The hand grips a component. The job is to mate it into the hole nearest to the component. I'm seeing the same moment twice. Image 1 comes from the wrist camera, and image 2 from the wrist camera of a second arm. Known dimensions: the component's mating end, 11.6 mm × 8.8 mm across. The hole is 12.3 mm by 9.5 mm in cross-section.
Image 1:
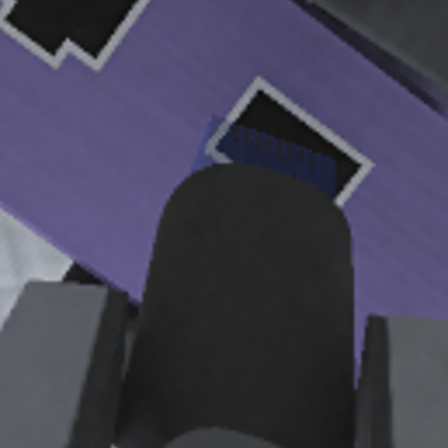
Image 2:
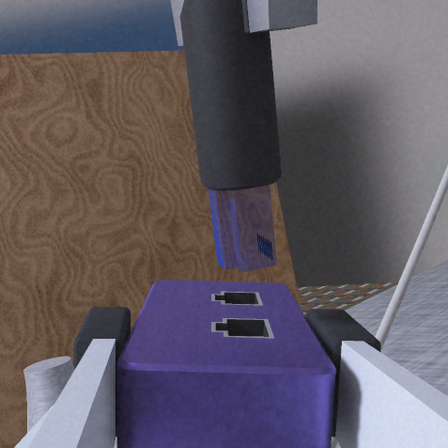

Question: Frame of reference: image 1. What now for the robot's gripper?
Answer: Swing the component's rear end 11° up in the image, pivoting on its tip. Turn it 16° clockwise, as seen from its rear end. Move the component 2 mm right and 2 mm down in the image. Then guide it straight in.

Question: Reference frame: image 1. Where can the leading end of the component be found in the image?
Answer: [261, 168]

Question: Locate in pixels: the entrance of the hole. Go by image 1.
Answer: [288, 156]

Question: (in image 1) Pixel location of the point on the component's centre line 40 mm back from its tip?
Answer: [238, 407]

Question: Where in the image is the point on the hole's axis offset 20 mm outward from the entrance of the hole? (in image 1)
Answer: [278, 206]

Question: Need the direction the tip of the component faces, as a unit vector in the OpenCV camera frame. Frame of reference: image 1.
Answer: [0.01, -0.49, 0.87]

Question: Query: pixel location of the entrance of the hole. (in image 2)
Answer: [246, 327]

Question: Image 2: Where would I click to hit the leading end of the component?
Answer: [249, 261]

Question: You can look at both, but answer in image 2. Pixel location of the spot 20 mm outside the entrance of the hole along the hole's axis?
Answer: [250, 220]

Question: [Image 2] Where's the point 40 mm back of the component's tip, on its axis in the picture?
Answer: [225, 35]

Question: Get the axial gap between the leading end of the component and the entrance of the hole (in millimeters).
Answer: 12 mm

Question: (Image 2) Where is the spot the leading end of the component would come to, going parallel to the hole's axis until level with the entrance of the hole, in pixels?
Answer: [247, 324]

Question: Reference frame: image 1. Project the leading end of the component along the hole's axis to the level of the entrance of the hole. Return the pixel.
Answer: [269, 140]

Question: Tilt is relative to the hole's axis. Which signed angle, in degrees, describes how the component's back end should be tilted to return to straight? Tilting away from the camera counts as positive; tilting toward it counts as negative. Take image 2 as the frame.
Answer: +8°

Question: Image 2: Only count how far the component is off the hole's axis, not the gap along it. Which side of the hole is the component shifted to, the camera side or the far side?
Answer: The far side, 2 mm.

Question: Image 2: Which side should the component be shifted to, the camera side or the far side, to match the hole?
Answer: The camera side, 2 mm.
